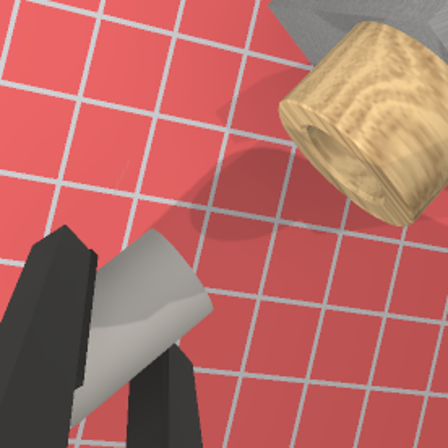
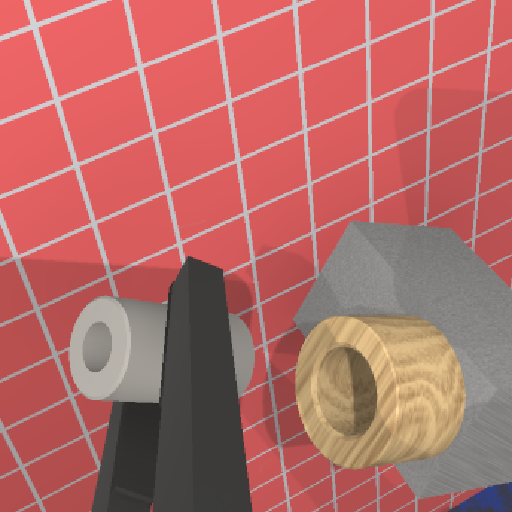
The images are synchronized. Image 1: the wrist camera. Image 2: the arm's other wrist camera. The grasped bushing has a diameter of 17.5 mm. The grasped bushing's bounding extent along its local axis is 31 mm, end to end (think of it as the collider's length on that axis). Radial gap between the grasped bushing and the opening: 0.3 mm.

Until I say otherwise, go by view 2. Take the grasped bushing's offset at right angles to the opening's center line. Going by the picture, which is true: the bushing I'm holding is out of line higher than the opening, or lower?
higher
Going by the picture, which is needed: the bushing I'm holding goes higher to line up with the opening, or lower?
lower
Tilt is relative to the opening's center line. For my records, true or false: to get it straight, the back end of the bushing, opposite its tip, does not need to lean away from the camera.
False
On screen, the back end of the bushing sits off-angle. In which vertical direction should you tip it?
Down
